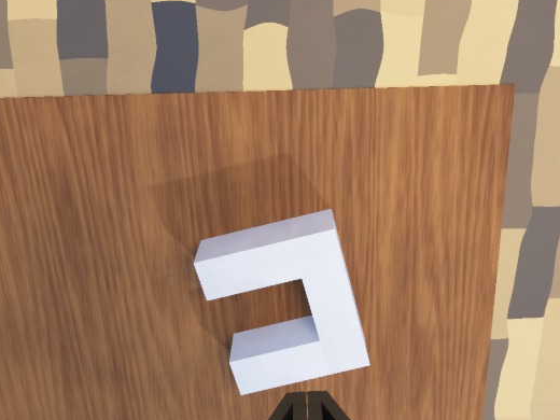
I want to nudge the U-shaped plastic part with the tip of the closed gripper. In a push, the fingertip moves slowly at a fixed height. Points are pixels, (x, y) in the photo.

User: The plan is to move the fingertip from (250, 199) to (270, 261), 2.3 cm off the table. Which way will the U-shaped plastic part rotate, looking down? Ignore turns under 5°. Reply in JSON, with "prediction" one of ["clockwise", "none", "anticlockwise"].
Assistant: {"prediction": "none"}
